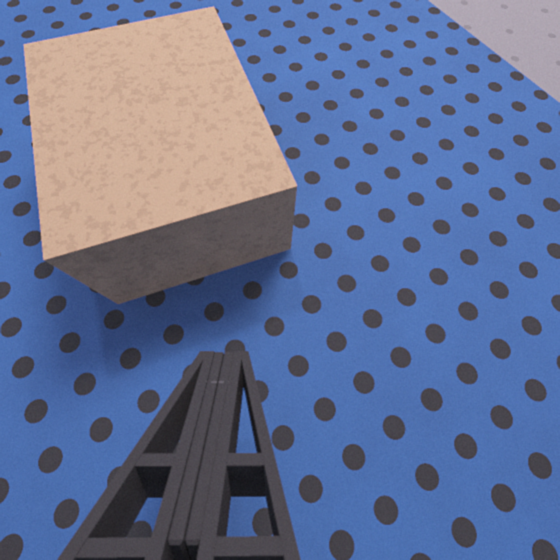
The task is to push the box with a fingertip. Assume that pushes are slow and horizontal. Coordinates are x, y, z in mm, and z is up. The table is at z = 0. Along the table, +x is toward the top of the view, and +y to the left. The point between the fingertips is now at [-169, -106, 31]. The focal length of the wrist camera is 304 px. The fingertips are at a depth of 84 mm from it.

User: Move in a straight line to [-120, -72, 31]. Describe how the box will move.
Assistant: It slides, and turns clockwise by about 10° (seen from above).

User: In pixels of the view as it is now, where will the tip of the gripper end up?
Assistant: [135, 212]

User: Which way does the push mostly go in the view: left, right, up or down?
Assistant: up

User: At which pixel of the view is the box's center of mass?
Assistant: [166, 153]

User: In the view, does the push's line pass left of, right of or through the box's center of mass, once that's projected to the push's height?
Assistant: Left of it
